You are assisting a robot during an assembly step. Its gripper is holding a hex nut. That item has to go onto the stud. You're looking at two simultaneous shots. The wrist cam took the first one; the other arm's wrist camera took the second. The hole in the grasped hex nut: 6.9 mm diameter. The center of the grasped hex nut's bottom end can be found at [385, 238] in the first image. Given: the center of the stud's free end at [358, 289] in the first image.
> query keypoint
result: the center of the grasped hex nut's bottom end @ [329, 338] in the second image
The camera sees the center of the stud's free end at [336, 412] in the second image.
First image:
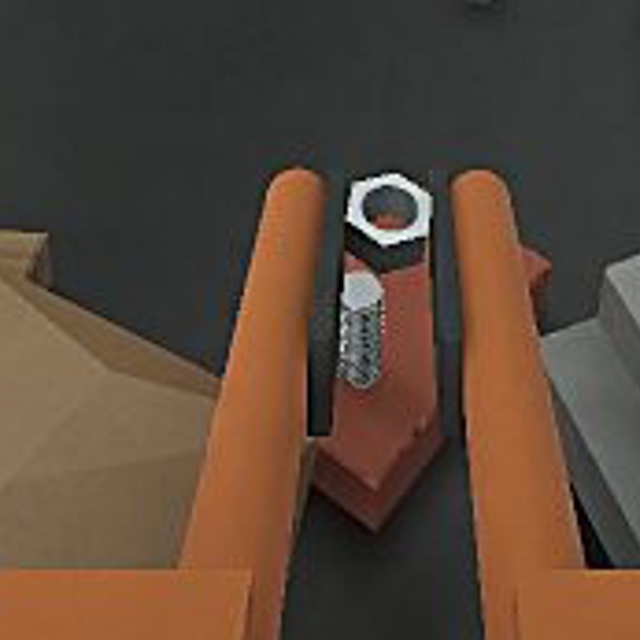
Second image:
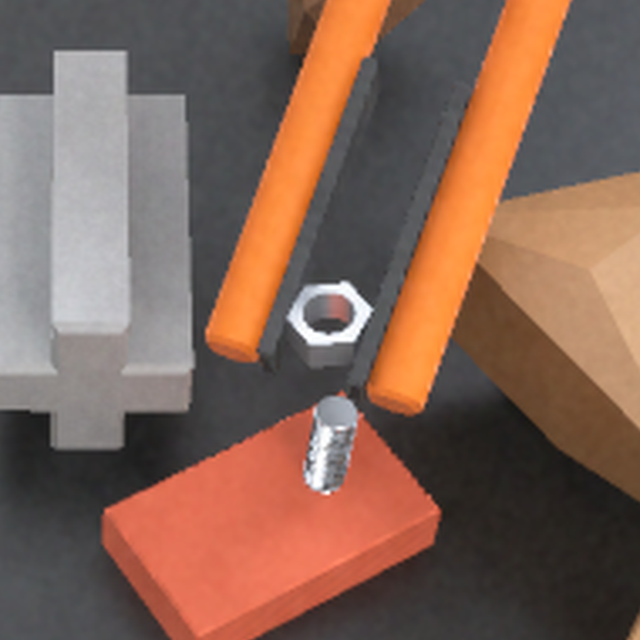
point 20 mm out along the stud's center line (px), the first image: [358, 175]
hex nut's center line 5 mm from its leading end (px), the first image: [389, 208]
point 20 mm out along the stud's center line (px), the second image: [354, 318]
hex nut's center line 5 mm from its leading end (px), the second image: [329, 313]
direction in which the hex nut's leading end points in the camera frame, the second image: [0.14, 0.52, 0.84]
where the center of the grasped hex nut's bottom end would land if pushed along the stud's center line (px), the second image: [319, 392]
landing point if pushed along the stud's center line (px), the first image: [384, 305]
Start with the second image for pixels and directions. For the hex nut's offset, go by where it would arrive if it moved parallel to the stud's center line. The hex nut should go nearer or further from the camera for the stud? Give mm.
Nearer, 2.7 mm.
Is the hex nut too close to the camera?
No.
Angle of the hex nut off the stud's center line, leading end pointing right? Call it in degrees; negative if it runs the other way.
6
